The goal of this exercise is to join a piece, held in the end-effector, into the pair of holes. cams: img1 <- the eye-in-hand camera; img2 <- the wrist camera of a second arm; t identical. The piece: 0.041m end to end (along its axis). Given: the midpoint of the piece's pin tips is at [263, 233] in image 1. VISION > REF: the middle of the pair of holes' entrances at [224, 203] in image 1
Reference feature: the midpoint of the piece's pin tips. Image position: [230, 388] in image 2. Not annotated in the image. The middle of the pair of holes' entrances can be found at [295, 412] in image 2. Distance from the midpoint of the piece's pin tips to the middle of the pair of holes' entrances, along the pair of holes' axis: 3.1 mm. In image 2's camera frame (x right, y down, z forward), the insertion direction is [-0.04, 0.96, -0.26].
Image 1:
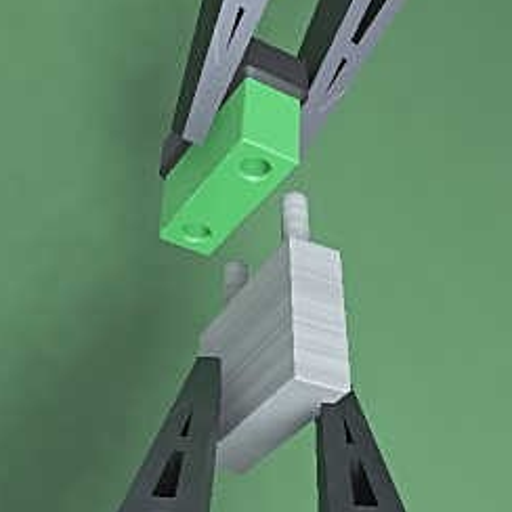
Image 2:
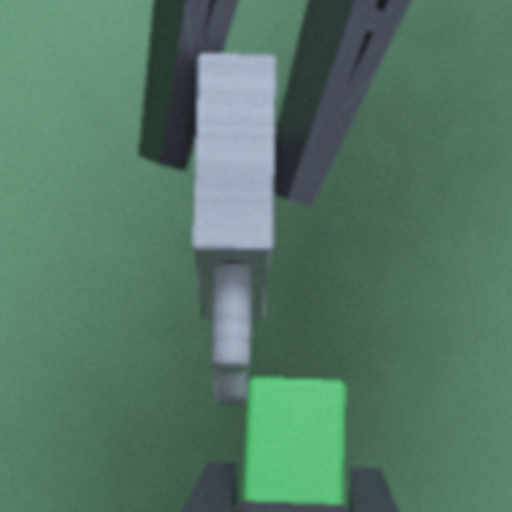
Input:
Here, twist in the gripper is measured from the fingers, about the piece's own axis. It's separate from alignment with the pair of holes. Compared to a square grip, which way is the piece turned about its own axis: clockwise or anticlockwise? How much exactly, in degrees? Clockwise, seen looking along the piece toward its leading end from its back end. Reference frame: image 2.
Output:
clockwise, 28°
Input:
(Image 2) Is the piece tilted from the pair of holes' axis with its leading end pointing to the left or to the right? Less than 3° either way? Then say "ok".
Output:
ok
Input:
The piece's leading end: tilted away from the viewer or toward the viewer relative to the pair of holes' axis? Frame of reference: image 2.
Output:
away
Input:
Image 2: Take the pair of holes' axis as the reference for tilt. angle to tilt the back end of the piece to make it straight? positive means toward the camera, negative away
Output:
-3°
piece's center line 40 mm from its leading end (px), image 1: [266, 426]
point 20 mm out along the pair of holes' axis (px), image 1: [216, 293]
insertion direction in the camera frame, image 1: [0.05, -0.82, 0.57]
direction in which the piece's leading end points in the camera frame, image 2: [-0.02, 0.98, -0.21]
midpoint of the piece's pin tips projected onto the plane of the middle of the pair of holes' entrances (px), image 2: [229, 410]
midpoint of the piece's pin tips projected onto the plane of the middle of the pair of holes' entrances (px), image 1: [264, 220]
